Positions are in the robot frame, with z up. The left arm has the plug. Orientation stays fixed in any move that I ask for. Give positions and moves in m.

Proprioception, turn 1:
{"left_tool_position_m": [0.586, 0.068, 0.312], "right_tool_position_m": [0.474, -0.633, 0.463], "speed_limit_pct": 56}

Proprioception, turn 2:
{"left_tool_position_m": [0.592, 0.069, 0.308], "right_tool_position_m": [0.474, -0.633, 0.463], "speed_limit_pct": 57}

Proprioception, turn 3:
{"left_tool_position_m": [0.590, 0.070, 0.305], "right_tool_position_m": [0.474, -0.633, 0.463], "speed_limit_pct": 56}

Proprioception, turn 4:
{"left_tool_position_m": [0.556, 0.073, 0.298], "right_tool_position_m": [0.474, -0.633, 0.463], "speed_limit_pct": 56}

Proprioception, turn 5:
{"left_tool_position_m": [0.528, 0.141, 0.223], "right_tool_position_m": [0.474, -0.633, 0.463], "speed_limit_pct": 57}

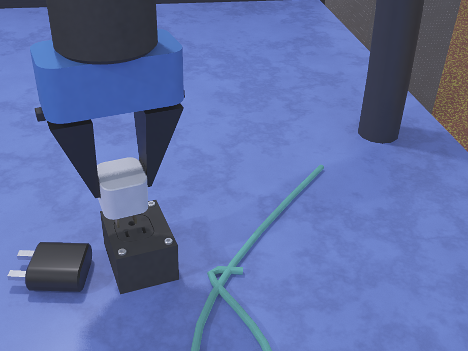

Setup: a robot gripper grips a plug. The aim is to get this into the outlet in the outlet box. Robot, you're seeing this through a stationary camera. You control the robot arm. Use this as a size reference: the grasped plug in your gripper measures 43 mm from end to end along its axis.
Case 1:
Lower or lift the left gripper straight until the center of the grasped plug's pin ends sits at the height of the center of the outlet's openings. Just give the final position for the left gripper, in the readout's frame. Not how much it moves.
[0.528, 0.141, 0.211]
